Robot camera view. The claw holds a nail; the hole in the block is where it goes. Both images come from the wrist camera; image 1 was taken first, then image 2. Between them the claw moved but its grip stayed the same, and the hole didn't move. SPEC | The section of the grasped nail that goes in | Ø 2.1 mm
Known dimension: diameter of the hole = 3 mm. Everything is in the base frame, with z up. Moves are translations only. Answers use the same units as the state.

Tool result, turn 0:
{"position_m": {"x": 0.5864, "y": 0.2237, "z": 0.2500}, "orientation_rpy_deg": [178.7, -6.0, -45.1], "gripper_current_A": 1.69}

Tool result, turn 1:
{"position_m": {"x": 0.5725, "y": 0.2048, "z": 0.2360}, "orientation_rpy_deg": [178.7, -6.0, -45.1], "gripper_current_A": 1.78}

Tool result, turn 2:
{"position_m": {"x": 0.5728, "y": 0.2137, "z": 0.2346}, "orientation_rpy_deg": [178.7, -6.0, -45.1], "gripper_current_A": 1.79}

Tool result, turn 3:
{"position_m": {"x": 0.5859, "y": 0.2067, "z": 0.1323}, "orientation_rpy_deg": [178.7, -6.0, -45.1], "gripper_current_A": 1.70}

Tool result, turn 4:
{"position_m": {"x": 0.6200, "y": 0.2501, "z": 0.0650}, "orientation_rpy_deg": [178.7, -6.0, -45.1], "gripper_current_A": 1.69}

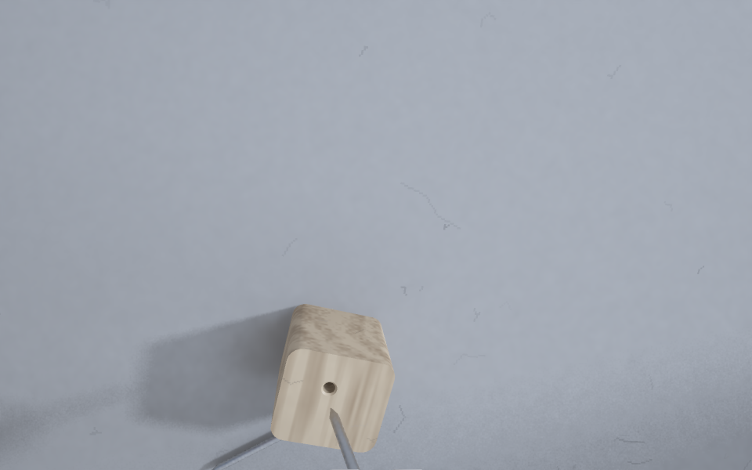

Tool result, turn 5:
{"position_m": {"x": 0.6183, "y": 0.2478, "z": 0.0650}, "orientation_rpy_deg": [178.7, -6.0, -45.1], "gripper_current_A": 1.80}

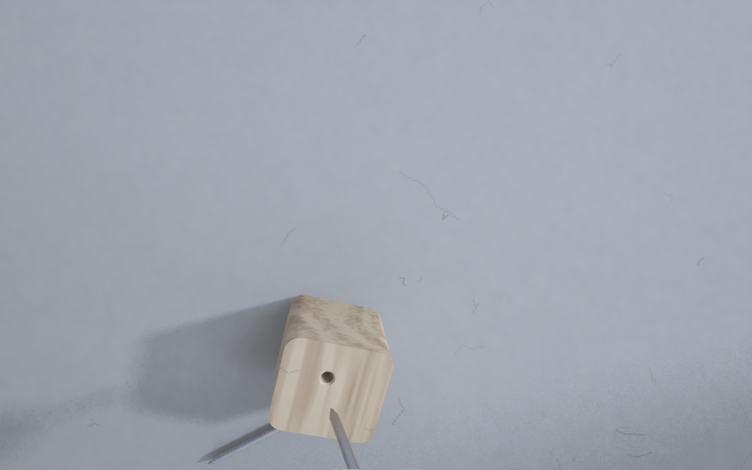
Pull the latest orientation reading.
[178.7, -6.0, -45.1]
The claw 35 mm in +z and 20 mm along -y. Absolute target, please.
{"x": 0.6183, "y": 0.2278, "z": 0.1000}
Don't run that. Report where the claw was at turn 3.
{"x": 0.5859, "y": 0.2067, "z": 0.1323}
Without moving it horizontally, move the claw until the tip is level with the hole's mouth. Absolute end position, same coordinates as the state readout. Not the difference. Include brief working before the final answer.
Now at {"x": 0.6183, "y": 0.2478, "z": 0.0650}
Move by {"x": 0.0000, "y": 0.0000, "z": -0.0093}
x: 0.6183 + 0.0000 = 0.6183
y: 0.2478 + 0.0000 = 0.2478
z: 0.0650 - 0.0093 = 0.0557
=> {"x": 0.6183, "y": 0.2478, "z": 0.0557}
